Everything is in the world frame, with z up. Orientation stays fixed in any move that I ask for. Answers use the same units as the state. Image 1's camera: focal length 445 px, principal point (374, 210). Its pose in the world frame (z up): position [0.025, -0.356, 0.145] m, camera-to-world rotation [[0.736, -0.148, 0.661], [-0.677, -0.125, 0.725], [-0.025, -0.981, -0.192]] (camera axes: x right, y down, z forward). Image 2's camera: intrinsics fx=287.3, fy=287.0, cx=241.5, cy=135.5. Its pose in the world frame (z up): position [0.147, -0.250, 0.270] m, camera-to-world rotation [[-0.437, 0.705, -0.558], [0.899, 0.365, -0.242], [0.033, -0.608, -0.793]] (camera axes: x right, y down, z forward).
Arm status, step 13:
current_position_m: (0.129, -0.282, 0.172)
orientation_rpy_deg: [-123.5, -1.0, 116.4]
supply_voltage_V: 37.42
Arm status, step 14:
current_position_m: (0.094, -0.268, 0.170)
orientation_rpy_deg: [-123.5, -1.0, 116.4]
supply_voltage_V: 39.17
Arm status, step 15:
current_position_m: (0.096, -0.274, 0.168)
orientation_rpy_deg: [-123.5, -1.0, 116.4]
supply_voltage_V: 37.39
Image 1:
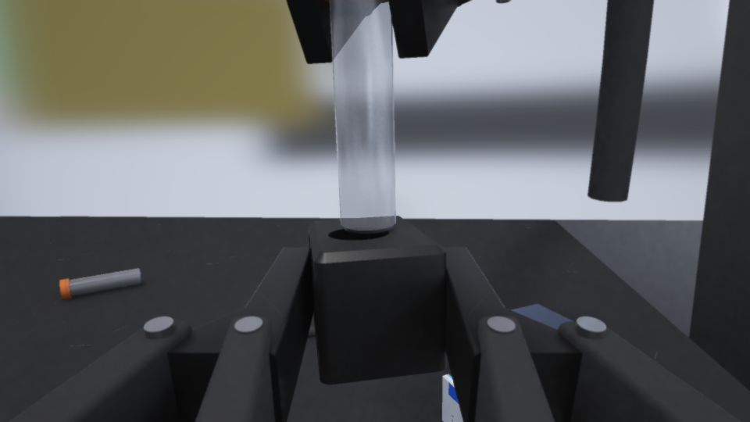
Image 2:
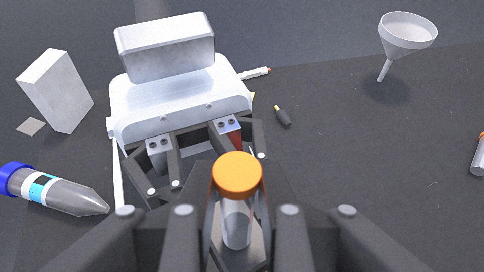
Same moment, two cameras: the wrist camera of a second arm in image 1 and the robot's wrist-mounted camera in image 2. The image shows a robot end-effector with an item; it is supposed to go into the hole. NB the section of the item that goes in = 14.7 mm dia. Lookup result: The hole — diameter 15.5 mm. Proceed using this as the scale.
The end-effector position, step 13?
(0.129, -0.282, 0.172)

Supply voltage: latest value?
37.39 V

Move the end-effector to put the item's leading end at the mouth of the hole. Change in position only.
(-0.006, -0.003, -0.001)

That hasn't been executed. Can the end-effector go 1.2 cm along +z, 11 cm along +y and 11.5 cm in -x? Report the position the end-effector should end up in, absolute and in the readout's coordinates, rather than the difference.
(-0.019, -0.164, 0.180)
